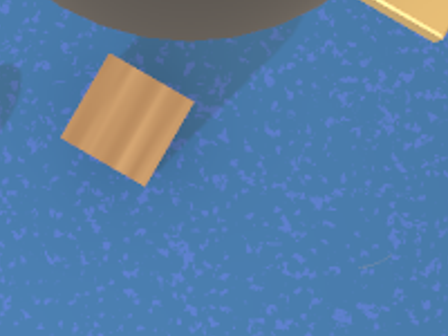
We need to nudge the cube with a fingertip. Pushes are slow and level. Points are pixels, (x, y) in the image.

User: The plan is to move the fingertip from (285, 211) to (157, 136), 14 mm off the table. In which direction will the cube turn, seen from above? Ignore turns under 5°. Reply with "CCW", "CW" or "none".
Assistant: none
